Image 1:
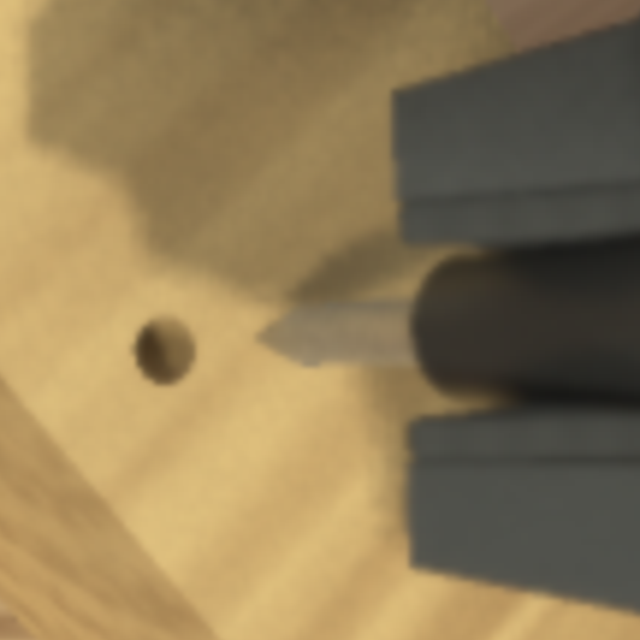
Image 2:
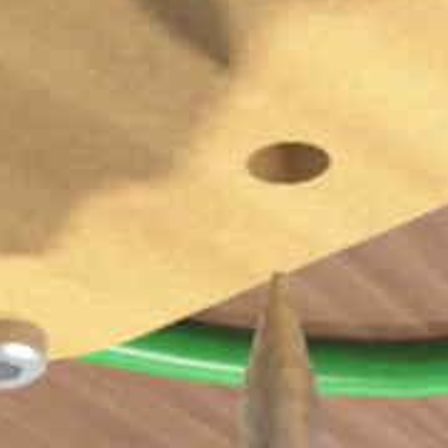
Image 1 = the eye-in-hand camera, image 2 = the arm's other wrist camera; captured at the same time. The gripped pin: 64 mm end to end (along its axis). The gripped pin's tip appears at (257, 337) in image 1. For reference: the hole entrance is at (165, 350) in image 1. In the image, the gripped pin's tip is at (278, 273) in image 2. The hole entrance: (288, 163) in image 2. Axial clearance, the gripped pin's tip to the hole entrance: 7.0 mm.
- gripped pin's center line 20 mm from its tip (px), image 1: (455, 329)
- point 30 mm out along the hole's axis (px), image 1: (450, 340)
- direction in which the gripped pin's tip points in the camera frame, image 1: [-0.54, -0.03, 0.84]
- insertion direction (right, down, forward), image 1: [-0.54, -0.03, 0.84]
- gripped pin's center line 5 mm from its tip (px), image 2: (278, 382)
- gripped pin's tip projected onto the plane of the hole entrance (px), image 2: (277, 137)
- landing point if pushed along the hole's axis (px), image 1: (201, 340)

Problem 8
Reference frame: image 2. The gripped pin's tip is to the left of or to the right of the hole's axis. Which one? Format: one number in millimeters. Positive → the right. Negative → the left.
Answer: -0.6

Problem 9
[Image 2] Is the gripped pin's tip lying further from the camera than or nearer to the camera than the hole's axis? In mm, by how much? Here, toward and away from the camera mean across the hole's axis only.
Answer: 2.7 mm nearer

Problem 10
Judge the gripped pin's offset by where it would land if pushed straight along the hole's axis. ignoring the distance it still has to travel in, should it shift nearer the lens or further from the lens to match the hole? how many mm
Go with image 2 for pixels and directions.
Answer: further from the lens, 2.7 mm

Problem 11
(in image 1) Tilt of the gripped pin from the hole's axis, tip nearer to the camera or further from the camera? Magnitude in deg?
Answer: 0.0 degrees

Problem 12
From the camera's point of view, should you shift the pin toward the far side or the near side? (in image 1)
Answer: The near side

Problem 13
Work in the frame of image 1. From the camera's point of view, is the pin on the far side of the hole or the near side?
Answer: The far side
